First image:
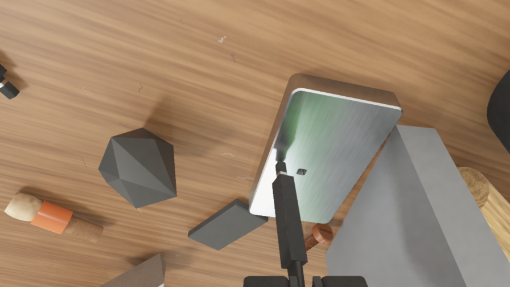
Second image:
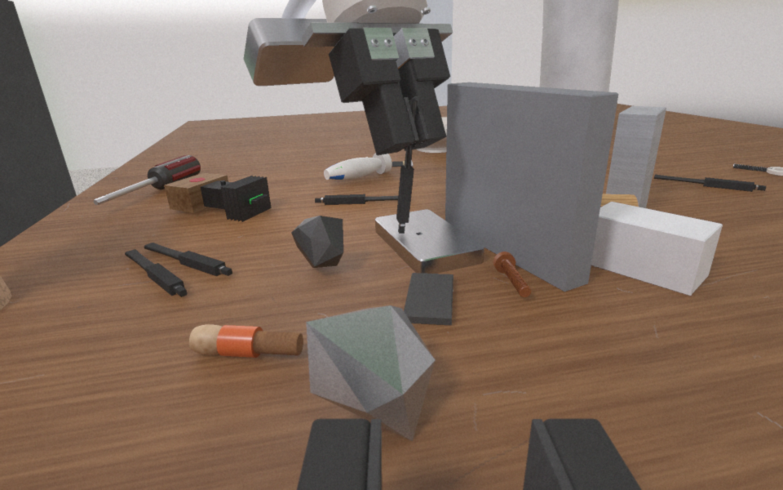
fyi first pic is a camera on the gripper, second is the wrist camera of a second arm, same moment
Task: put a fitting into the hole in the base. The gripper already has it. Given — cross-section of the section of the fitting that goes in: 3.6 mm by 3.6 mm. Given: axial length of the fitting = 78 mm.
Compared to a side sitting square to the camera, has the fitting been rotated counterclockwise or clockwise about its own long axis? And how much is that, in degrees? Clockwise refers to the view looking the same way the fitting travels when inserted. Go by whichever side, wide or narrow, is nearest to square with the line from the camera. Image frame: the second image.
Unclear from this view: somewhere between 25° clockwise and 54° counterclockwise. I'd look again from closer, or from another side.
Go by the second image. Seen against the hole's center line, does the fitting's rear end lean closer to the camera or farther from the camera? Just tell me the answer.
closer
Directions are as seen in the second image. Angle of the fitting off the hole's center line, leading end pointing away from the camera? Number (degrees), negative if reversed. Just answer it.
2
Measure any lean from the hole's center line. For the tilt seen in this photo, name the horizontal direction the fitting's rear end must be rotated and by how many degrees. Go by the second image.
Left, 6°
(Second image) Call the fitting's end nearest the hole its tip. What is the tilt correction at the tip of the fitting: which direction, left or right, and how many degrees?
Right, 6°
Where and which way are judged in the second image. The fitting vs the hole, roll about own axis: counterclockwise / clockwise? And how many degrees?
Can't tell exactly from this view: probably between 24° clockwise and 8° counterclockwise. A closer look or another angle would help.
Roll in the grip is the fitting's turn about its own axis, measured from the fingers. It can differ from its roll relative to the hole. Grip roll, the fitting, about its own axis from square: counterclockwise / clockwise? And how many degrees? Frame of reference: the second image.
Can't tell exactly from this view: somewhere between 46° clockwise and 14° clockwise. I'd look again from closer, or from another side.
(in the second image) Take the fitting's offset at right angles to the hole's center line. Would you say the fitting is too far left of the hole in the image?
Yes
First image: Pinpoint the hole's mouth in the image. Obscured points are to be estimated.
[301, 171]
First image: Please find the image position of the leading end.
[280, 164]
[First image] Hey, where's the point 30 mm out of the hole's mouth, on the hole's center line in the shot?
[309, 236]
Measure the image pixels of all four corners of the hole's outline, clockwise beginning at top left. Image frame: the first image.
[298, 168], [307, 169], [304, 175], [295, 174]
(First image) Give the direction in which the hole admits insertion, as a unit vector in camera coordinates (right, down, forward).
[0.01, -0.70, 0.72]
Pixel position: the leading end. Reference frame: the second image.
[401, 232]
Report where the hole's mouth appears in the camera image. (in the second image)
[419, 233]
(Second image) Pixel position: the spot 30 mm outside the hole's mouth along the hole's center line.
[418, 186]
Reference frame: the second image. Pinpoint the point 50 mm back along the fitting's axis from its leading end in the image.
[409, 151]
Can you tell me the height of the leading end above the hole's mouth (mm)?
1 mm
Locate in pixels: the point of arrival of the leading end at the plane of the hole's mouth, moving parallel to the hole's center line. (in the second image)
[401, 234]
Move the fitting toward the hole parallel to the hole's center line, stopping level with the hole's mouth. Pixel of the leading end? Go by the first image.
[280, 161]
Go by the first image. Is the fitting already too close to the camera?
Yes
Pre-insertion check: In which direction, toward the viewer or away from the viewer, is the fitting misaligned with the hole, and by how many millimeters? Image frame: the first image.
Toward the viewer, 7 mm
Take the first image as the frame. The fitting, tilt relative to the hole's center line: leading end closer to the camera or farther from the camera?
closer
